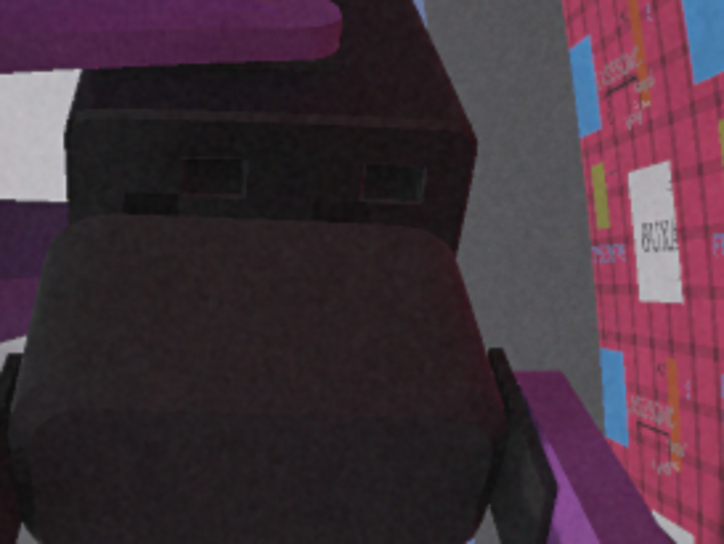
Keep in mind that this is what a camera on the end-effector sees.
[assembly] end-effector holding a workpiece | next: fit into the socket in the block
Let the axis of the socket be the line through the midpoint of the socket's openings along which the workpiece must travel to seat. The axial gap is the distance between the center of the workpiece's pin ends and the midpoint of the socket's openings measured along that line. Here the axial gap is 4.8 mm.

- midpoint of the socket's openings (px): [304, 180]
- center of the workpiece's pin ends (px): [245, 209]
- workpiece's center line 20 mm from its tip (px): [250, 314]
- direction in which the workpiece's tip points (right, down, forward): [-0.05, -0.61, 0.79]
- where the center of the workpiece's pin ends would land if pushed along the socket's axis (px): [244, 187]
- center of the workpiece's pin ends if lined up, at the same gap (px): [307, 201]

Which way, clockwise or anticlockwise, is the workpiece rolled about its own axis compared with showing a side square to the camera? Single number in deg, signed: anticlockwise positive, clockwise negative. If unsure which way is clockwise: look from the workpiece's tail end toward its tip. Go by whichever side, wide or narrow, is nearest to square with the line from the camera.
-6

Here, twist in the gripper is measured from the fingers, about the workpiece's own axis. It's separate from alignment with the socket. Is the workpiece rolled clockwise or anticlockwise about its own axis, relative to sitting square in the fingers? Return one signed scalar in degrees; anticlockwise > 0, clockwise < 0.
-4

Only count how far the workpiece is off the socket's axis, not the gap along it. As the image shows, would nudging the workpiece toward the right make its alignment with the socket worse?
No
